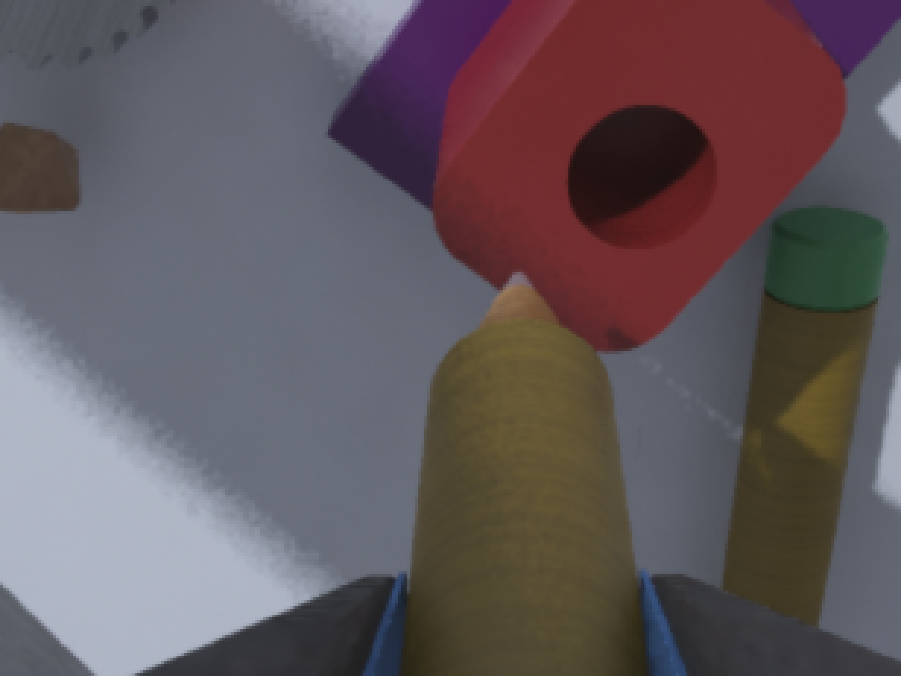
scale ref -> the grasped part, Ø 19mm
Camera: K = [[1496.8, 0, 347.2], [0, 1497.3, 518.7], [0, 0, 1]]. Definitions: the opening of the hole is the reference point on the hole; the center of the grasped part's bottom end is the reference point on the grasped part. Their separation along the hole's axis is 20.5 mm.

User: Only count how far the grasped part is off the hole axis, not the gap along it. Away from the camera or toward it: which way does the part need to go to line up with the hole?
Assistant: toward

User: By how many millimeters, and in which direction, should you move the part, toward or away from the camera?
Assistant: 3.4 mm toward the camera

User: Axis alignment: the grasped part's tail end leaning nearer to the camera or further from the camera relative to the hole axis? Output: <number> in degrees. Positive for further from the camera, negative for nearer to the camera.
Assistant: 0

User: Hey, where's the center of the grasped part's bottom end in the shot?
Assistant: (518, 280)

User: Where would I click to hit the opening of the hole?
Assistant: (641, 178)

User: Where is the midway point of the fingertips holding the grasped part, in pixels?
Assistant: (522, 610)

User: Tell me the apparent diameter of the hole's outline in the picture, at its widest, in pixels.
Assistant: 153 px

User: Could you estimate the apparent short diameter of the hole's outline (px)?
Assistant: 141 px

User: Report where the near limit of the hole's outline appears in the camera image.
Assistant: (634, 105)

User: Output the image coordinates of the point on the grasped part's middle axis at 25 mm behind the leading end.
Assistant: (519, 366)

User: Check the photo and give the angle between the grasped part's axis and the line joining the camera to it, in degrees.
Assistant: 22 degrees

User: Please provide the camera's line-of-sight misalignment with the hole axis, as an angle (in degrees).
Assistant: 19 degrees

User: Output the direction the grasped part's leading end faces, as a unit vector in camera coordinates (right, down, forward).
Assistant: [0.09, -0.51, 0.85]

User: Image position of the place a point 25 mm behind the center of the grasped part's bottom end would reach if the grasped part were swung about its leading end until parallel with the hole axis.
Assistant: (519, 366)

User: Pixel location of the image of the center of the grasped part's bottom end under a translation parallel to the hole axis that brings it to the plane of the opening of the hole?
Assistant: (518, 222)
